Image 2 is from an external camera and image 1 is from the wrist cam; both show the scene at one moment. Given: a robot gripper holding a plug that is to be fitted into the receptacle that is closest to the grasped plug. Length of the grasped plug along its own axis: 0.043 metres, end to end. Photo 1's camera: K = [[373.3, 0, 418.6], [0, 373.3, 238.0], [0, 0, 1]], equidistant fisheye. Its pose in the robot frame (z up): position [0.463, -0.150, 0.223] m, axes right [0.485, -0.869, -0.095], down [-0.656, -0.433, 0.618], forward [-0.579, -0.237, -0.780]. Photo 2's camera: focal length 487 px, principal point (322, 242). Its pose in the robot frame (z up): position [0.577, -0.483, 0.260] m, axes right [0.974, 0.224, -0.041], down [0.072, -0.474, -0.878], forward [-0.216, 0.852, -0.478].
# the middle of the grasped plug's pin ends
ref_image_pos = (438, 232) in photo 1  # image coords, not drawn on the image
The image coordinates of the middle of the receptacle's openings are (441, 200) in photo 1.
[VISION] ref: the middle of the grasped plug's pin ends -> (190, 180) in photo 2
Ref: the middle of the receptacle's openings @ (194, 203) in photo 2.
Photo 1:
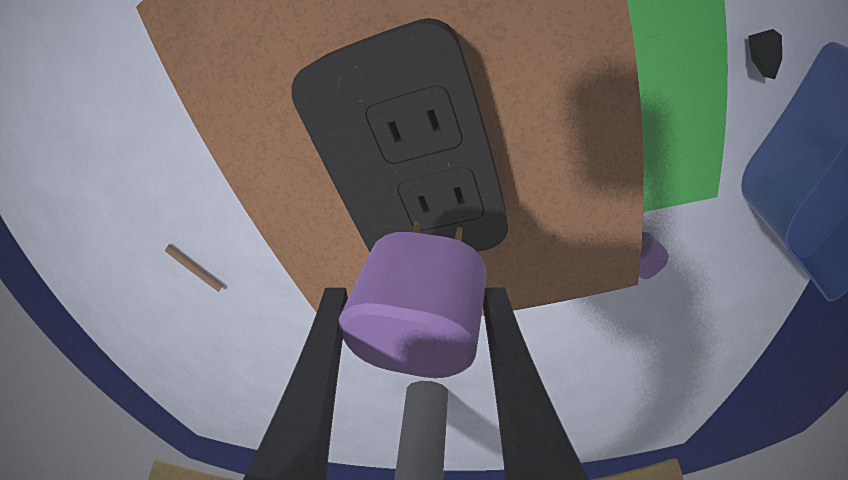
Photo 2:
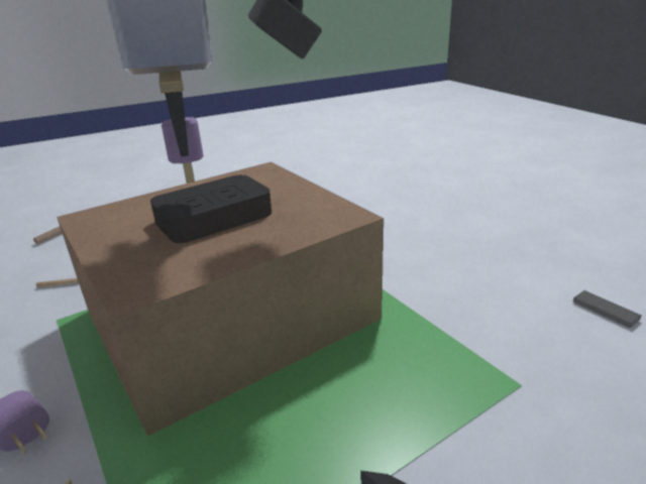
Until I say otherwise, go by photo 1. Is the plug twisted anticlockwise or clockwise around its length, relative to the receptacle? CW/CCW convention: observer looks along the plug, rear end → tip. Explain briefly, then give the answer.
Across its tip, its midline runs from (415, 229) to (461, 235)
Matched to the receptacle, that would run from (416, 235) to (461, 229)
So it's rolled about 19° clockwise
=> clockwise

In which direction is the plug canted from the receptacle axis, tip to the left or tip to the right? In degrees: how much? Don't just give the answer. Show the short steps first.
Tip at (438, 232)
30 mm back along its center line: (416, 306)
If it were straight, that would be at (431, 307)
The difference has a component of 14.8 px to the left
At about 4.12 px/mm, that's 14.8 / 4.12 = 3.6 mm
Its rear end leans asin(3.6 / 30) = 7° that way, so its tip points to the right
=> 7° right
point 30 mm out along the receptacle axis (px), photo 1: (436, 258)
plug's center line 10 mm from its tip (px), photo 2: (187, 166)
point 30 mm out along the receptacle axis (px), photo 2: (187, 164)
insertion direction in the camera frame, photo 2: [0.04, 0.88, 0.48]
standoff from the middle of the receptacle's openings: 18.1 mm
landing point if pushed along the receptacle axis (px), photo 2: (194, 203)
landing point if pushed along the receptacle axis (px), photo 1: (441, 200)

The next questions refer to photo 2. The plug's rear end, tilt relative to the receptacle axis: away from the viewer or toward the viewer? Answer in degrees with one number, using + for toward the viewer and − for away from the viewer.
-7

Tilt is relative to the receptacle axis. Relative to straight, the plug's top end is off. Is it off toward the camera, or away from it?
away
